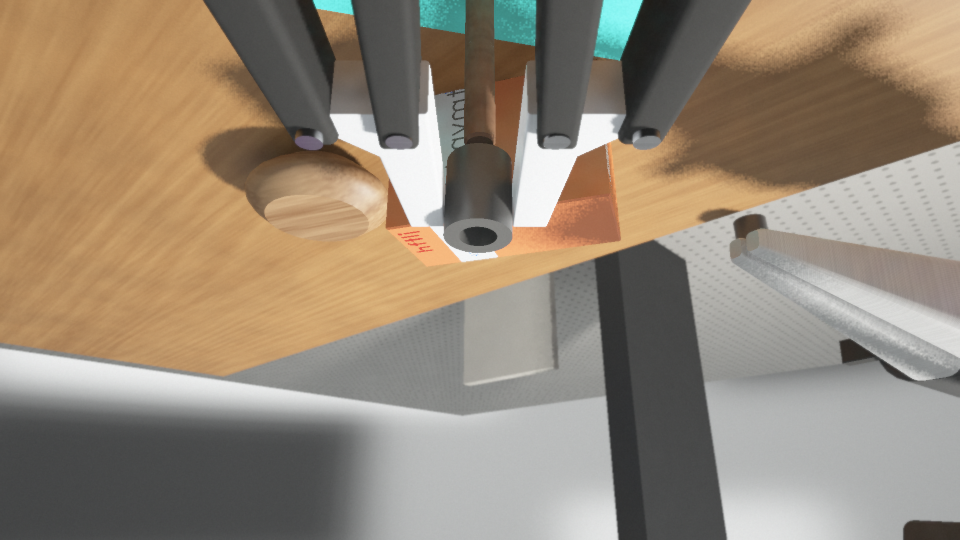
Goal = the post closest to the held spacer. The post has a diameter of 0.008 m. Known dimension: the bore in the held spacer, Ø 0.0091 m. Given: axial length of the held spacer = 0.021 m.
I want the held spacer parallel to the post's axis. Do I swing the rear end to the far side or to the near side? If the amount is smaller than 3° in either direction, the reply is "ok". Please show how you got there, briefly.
Leading end at (479, 163)
20 mm back along its center line: (478, 231)
If it were straight, that would be at (479, 234)
The difference has a component of 2.8 px to the near side
At about 1.85 px/mm, that's 2.8 / 1.85 = 1.5 mm
Its rear end leans asin(1.5 / 20) = 4° that way, so its leading end points to the far side
=> far side
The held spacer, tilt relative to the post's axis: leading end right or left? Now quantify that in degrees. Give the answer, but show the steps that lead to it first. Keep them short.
Leading end at (479, 163)
20 mm back along its center line: (478, 231)
If it were straight, that would be at (479, 234)
The difference has a component of 1.4 px left
At about 4.21 px/mm, that's 1.4 / 4.21 = 0.3 mm
Its rear end leans asin(0.3 / 20) = 1° that way, so its leading end points right
=> 1° right
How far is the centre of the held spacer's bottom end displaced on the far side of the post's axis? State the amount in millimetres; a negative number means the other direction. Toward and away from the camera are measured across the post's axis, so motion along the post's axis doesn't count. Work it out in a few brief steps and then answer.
Leading end at (479, 163), post at (479, 143)
Gap along the axis ≈ 3.5 mm
Pushed straight on, it lands at (479, 151)
Its miss has a component of 7.5 px to the far side
Scale that way ≈ 2.29 px/mm
Offset = 7.5 / 2.29 = 3.3 mm
=> 3.3
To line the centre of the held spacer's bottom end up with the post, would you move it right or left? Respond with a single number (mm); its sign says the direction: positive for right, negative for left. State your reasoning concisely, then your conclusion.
Leading end at (479, 163), post at (479, 143)
Gap along the axis ≈ 3.5 mm
Pushed straight on, it lands at (479, 151)
Its miss has a component of 0.4 px left
Scale that way ≈ 3.97 px/mm
Offset = 0.4 / 3.97 = 0.1 mm
=> 0.1
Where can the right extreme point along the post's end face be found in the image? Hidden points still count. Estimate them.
(492, 143)
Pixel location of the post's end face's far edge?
(479, 151)
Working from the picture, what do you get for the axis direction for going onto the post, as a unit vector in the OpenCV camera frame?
[0.00, -0.93, 0.38]
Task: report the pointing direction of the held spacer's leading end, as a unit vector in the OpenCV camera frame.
[0.02, -0.89, 0.45]
